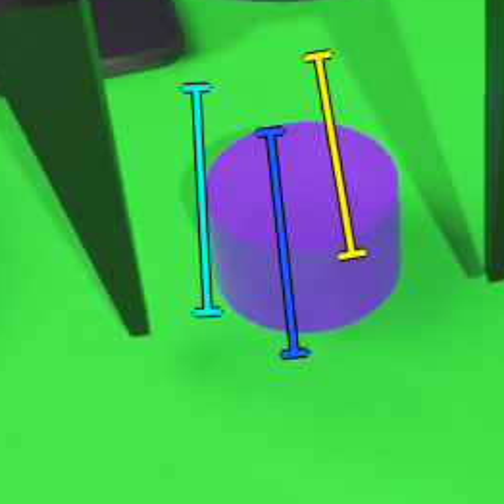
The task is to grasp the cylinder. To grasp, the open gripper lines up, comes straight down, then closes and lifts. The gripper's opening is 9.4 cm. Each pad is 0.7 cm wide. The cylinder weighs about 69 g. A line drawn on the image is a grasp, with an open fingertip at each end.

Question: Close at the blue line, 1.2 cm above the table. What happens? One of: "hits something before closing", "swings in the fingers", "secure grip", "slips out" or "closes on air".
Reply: secure grip
